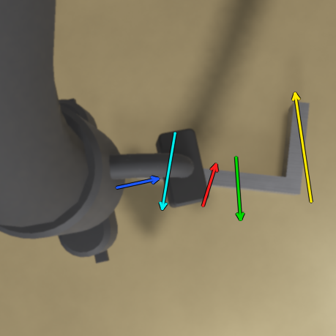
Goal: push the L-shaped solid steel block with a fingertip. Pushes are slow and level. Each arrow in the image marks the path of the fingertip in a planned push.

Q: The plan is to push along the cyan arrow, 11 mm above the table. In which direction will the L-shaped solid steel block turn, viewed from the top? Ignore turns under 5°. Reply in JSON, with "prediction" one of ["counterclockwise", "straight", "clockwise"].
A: {"prediction": "counterclockwise"}
